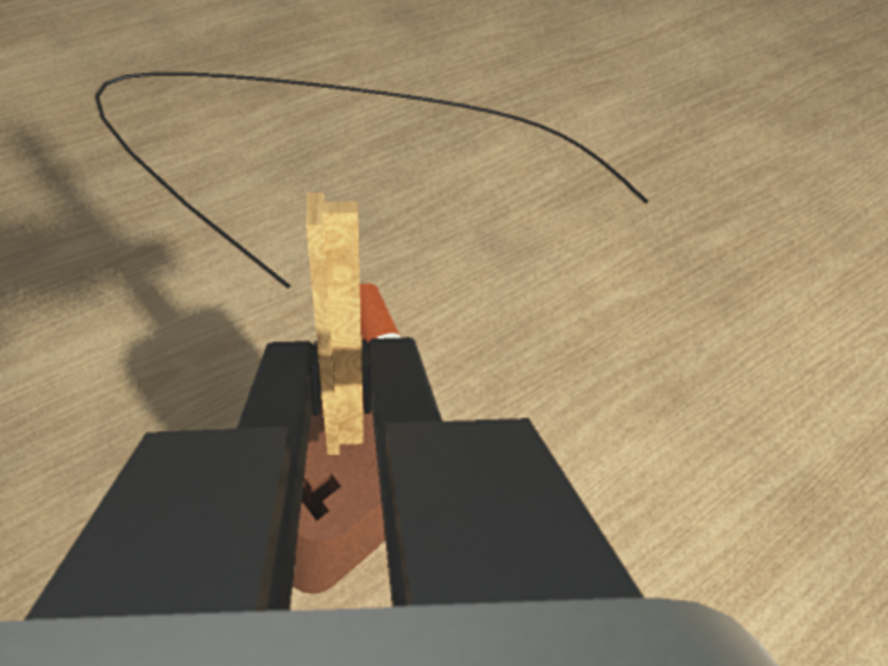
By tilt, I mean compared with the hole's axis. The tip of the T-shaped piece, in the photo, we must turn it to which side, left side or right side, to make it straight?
left
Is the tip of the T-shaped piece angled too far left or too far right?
Too far right
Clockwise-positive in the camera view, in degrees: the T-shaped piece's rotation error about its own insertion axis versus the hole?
37°
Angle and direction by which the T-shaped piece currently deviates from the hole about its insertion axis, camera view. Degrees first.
37° clockwise
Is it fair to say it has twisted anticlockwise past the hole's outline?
No
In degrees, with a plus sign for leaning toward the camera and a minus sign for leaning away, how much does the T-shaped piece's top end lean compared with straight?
-8°
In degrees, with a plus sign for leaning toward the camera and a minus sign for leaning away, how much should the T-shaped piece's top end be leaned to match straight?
+8°
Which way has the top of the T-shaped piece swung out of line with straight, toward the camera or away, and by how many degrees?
Away from the camera, 8°
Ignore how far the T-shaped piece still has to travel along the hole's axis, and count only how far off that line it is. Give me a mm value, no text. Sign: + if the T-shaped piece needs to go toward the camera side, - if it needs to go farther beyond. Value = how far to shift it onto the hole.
13
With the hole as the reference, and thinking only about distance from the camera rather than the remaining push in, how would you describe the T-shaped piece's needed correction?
Closer to the camera
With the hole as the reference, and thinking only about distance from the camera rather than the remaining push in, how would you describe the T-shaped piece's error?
Further from the camera than the target
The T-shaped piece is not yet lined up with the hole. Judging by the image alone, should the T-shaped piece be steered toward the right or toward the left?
Toward the left
